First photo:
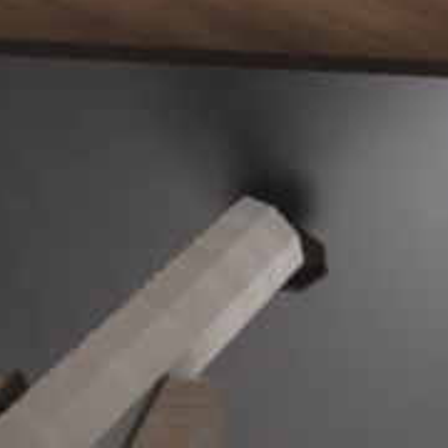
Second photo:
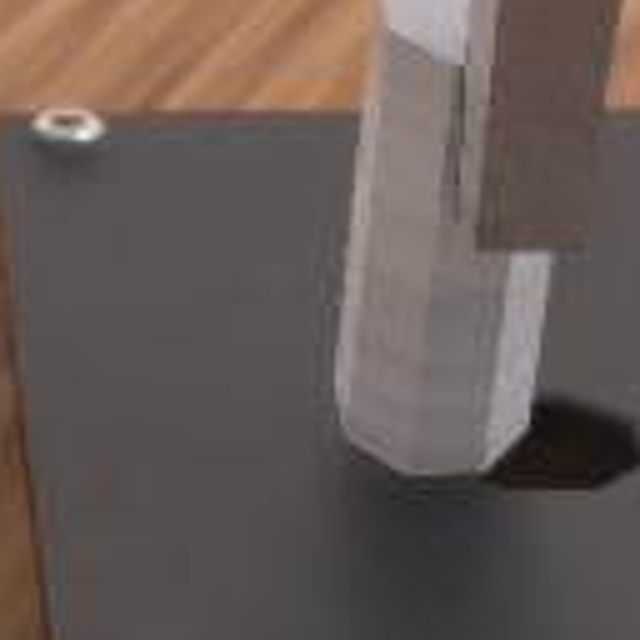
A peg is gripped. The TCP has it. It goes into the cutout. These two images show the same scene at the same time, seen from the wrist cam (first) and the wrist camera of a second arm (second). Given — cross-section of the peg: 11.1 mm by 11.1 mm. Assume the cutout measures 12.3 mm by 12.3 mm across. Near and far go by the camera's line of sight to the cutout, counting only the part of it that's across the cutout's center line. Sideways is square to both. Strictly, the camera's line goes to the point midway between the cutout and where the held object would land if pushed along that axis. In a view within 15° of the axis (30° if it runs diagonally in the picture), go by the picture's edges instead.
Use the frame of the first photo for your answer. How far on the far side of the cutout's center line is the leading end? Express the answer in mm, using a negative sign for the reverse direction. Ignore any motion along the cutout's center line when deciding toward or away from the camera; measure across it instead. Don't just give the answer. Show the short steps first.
The first photo: leading end at (266, 234), cutout at (276, 256)
The second photo: leading end at (430, 406), cutout at (536, 440)
Let g be the gap along the axis, d the offset away from the first photo's camera, and s the offset to the right in the first photo
s ≈ -2.5 mm
In the first photo it looks -1.9 mm out along the axis: 0.8 g + 0.6 d + 0.01 s = -1.9
In the second photo it looks -6.5 mm across the axis (right is positive): 0.96 d + 0.27 s = -6.5
Solving: g = 2.2 mm, d = -6.1 mm
Answer: -6.1
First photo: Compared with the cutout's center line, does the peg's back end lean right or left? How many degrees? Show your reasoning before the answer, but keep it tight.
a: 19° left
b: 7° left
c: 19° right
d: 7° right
Leading end at (266, 234)
20 mm back along its center line: (125, 373)
If it were straight, that would be at (186, 389)
The difference has a component of 63.1 px left
At about 9.71 px/mm, that's 63.1 / 9.71 = 6.5 mm
Its back end leans asin(6.5 / 20) = 19° that way, so its leading end points right
Answer: a
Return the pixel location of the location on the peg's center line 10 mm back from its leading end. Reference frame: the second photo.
(444, 291)
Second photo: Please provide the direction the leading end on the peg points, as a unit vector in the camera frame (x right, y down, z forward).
[0.00, 0.74, 0.67]
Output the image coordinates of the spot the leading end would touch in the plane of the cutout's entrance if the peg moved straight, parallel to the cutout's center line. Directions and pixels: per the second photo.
(429, 438)
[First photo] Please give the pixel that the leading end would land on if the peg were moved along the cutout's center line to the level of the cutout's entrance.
(273, 220)
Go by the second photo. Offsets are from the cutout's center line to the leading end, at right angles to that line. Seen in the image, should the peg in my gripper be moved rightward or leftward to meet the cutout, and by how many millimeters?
Rightward, 6.5 mm
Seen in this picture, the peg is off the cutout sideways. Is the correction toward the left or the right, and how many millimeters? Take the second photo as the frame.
Toward the right, 6.5 mm
